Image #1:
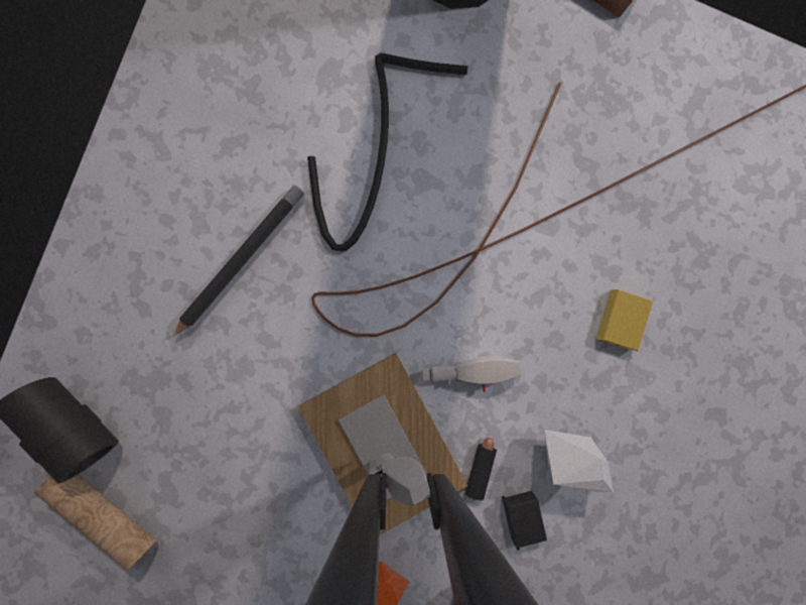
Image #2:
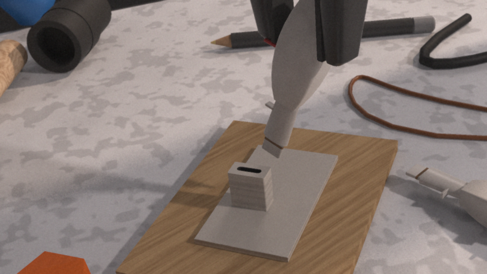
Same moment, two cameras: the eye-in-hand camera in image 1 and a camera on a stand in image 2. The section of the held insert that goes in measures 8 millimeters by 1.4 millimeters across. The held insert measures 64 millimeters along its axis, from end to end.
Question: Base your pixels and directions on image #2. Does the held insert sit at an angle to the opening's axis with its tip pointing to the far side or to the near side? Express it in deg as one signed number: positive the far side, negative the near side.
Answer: 7
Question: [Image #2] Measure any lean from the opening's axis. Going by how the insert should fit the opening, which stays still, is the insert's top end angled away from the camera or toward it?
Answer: The top end is angled 7 degrees toward the camera.
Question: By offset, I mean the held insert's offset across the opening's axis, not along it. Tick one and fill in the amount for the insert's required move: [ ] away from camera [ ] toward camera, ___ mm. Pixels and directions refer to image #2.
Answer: Toward camera, 7.0 mm
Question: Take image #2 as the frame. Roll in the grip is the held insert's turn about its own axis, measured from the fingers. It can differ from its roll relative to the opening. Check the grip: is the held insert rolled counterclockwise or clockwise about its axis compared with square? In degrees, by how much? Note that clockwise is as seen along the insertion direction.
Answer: 17 degrees counterclockwise
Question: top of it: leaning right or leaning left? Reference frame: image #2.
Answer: right
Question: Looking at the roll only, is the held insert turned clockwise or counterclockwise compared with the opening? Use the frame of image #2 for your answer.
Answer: clockwise
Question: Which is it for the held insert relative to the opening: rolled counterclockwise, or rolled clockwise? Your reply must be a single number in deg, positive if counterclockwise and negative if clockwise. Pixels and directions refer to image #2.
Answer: -14
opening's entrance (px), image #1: (381, 472)
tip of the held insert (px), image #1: (380, 455)
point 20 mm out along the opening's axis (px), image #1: (380, 490)
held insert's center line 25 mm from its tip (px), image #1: (392, 467)
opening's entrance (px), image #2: (249, 169)
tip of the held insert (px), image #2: (270, 152)
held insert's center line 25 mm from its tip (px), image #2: (290, 96)
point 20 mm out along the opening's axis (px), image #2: (243, 120)
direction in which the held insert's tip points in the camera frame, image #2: [-0.23, 0.76, 0.60]
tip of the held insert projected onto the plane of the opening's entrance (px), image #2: (271, 156)
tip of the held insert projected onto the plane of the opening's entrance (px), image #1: (380, 454)
